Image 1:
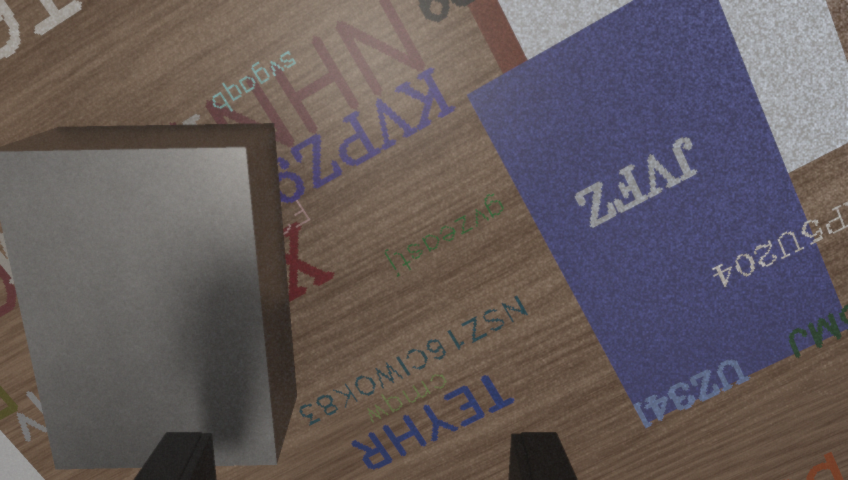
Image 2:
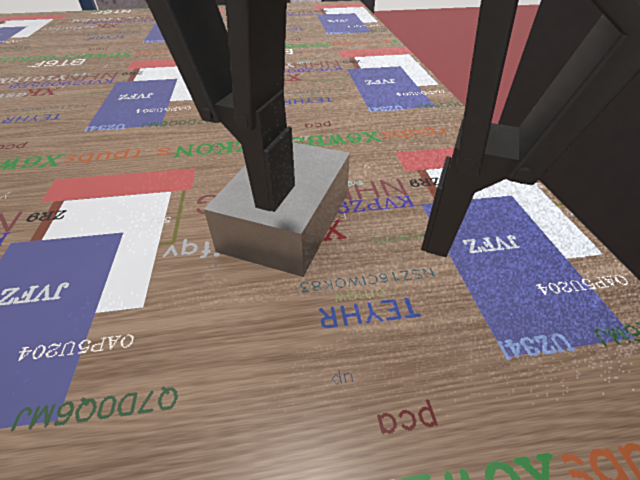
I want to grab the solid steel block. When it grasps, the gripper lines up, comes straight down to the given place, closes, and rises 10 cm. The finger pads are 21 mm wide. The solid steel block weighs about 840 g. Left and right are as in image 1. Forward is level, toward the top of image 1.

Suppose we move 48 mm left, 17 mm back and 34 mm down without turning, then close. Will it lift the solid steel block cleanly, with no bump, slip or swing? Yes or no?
No
